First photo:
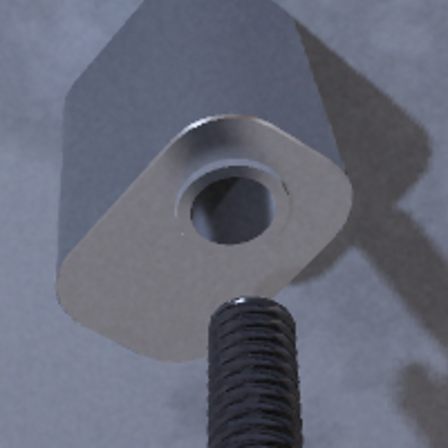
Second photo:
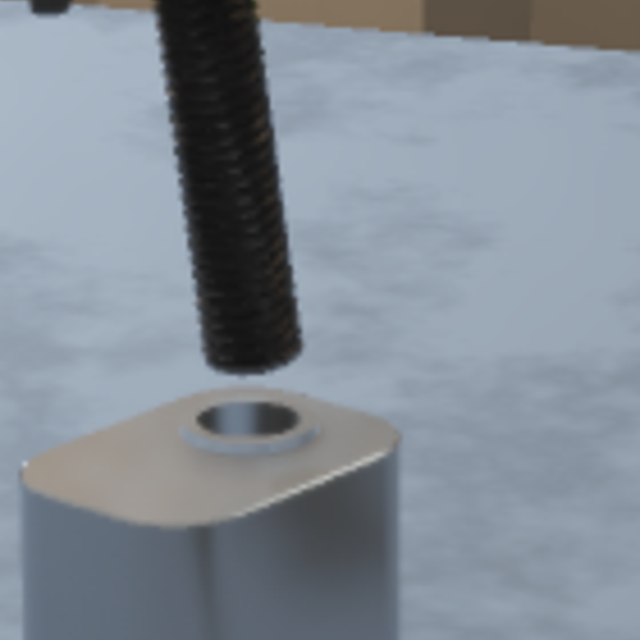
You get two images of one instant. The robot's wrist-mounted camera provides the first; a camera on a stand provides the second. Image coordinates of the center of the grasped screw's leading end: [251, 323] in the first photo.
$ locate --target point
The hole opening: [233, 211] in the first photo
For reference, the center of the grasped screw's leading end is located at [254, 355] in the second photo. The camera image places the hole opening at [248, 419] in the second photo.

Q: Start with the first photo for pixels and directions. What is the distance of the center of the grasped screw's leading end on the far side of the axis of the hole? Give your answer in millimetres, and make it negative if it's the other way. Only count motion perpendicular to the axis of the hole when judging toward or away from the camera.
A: 9.2
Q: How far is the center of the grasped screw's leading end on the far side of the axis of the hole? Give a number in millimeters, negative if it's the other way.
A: 9.2
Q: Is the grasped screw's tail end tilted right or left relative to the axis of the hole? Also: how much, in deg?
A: 7 degrees left
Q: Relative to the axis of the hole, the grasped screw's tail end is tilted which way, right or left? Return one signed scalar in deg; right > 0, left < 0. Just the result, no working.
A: -7
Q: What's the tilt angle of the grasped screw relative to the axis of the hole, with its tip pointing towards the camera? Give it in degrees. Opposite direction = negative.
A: 4
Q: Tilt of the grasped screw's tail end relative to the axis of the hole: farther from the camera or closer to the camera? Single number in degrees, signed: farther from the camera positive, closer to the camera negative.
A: 4
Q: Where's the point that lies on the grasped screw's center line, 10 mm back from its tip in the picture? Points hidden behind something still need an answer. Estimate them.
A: [253, 393]
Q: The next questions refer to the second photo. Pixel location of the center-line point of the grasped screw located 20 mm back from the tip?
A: [231, 198]
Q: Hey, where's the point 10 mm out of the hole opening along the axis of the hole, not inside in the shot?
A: [248, 339]
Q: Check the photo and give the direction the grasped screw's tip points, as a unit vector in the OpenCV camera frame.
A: [0.15, 0.91, 0.39]
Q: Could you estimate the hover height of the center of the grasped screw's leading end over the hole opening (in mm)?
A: 11.3
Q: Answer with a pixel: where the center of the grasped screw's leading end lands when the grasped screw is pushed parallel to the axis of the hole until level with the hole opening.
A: [254, 446]
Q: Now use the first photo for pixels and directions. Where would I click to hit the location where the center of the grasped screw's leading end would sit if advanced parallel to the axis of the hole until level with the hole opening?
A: [240, 259]
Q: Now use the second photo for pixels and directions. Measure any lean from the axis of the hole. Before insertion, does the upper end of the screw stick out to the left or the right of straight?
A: left
